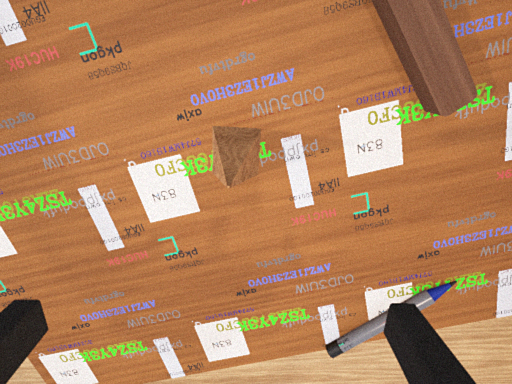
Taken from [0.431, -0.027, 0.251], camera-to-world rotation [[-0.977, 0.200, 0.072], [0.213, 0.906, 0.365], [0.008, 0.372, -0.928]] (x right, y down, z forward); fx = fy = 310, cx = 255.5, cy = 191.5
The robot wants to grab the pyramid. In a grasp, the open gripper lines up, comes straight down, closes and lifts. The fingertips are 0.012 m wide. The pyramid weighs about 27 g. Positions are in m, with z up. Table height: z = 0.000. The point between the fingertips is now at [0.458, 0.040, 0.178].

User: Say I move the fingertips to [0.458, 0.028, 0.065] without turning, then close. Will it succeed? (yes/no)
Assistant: yes
